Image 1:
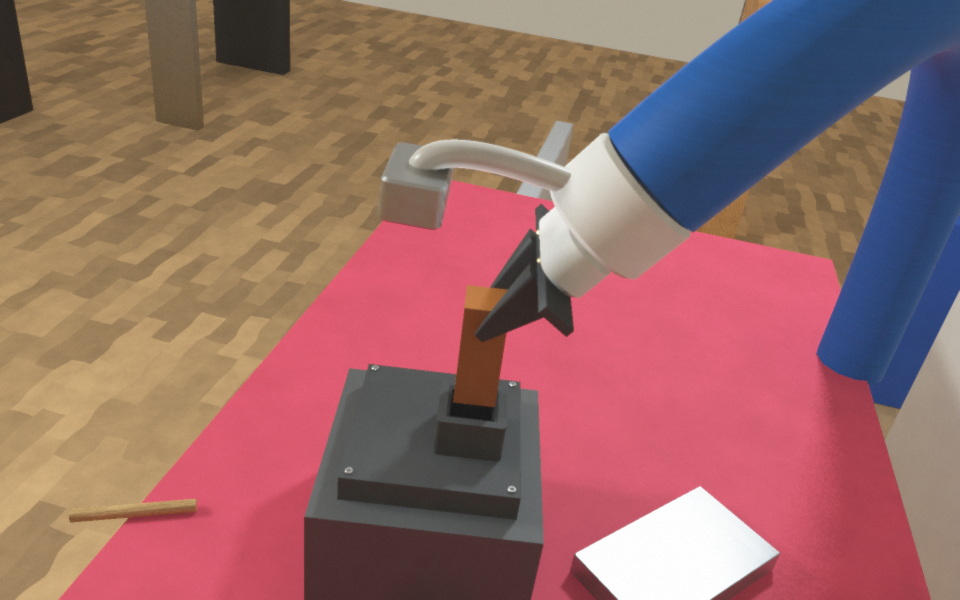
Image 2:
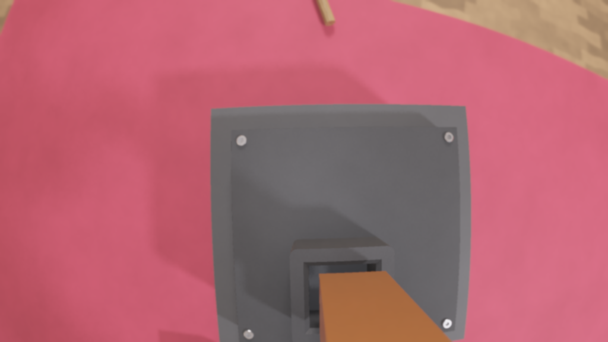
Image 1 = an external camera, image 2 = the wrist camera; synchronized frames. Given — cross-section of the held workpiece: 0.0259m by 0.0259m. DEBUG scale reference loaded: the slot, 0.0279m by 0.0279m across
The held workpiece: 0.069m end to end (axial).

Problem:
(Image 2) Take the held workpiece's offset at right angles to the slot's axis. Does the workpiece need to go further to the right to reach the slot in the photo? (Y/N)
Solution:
N
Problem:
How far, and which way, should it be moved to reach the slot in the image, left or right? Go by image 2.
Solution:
3 mm left
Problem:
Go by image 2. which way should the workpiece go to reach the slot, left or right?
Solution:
left
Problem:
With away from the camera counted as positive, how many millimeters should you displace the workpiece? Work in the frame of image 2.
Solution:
-1 mm
